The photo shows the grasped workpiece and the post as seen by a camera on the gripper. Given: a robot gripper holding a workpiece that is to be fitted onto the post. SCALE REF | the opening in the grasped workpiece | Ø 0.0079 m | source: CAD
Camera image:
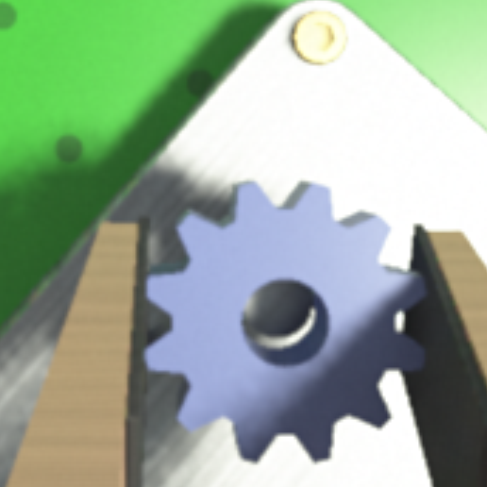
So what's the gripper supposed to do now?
Tilt the workpiece's tail end 3 deg right, pivoting on its leading end. Shift the workpiece 0.8 mm right. Then push it straight on.
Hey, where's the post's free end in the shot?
(279, 303)
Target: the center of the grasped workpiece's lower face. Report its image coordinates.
(274, 306)
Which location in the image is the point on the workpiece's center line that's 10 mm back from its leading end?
(284, 320)
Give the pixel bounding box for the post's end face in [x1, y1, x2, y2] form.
[243, 268, 314, 338]
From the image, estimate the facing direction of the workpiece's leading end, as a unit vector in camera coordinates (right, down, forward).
[0.00, 0.00, 1.00]
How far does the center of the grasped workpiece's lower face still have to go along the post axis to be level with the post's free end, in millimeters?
Can't tell exactly when looking along the axis: probably 0 to 12 mm. A look from the side would settle it.
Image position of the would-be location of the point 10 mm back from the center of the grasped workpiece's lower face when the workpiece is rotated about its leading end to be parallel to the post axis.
(289, 321)
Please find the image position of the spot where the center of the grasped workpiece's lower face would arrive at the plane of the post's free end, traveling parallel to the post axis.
(270, 303)
